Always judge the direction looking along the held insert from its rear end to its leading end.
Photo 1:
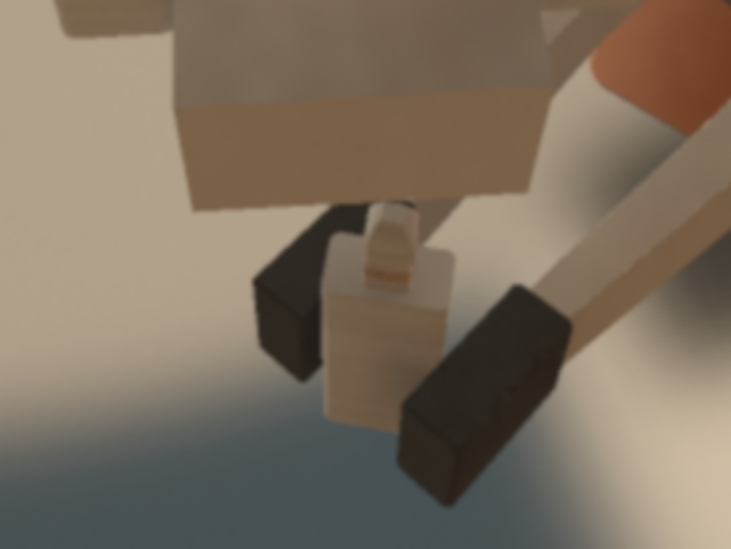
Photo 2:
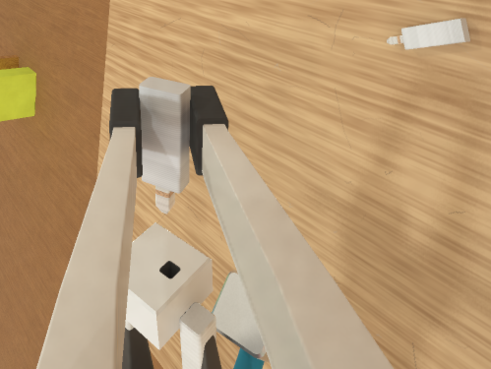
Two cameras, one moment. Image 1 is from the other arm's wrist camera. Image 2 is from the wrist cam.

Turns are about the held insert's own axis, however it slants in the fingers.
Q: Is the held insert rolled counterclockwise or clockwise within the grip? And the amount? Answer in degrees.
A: Clockwise, 32°
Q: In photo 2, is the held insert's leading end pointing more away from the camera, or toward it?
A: Away
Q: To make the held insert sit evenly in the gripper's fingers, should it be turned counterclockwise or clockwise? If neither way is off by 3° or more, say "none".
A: Counterclockwise
